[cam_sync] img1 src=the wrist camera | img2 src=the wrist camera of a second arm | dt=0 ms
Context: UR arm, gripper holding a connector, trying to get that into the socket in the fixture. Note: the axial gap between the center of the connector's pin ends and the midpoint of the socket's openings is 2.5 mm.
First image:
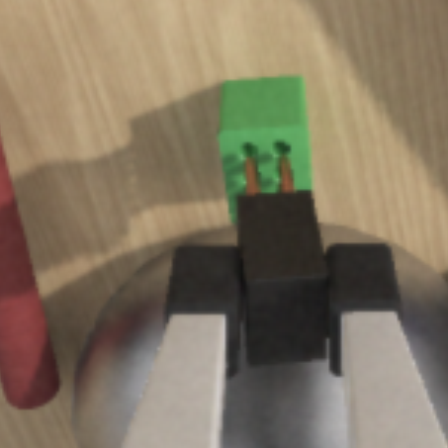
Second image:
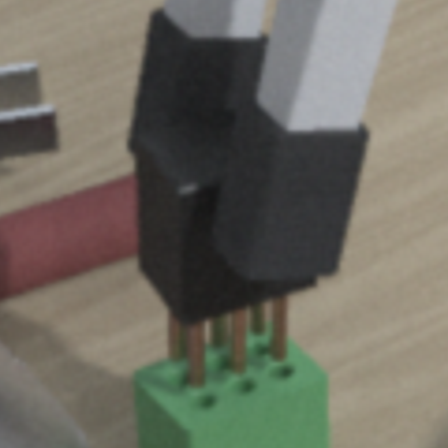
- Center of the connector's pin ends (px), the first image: [267, 186]
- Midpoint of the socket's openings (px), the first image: [267, 175]
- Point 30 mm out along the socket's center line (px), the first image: [266, 311]
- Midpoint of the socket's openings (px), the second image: [230, 374]
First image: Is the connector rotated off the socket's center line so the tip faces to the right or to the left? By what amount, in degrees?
Left, 5.6°
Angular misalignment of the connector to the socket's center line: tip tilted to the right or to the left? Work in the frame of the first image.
Left
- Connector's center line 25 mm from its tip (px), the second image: [227, 177]
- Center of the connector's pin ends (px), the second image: [228, 356]
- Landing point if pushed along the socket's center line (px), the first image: [267, 176]
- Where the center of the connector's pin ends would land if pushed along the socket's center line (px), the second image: [229, 374]
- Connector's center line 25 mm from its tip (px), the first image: [283, 299]
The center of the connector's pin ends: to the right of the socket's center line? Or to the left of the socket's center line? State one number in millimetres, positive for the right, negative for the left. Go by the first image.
0.0
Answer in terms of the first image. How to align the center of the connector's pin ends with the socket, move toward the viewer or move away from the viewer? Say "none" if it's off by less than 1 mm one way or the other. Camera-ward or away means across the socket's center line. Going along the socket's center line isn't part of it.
none
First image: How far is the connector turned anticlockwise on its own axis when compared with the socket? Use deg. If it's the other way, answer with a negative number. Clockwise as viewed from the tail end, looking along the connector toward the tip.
-4.6
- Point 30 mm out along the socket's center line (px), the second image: [217, 145]
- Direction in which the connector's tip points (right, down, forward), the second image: [-0.06, 0.74, 0.67]
